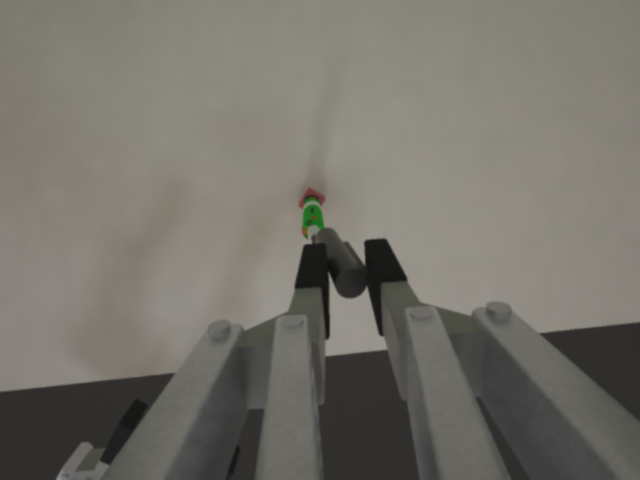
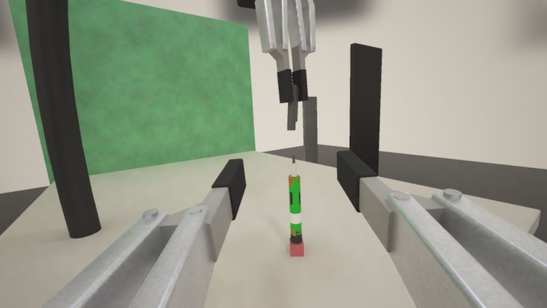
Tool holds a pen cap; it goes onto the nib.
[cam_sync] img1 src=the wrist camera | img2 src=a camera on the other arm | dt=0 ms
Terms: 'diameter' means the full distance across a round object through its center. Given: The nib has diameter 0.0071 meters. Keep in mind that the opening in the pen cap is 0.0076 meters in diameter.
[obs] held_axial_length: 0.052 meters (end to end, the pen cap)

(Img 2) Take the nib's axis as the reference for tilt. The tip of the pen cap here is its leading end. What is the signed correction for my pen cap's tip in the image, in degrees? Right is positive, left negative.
4°

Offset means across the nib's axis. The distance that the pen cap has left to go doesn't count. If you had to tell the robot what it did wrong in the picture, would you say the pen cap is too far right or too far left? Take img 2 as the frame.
I'd say it's too far left.

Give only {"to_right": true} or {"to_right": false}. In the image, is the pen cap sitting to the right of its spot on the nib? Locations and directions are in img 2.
{"to_right": false}

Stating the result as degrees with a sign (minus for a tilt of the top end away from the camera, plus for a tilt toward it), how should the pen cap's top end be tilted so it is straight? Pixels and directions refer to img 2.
+4°

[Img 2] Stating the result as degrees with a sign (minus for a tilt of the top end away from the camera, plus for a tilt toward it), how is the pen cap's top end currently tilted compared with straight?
-4°

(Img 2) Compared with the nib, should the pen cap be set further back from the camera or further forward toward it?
Further forward
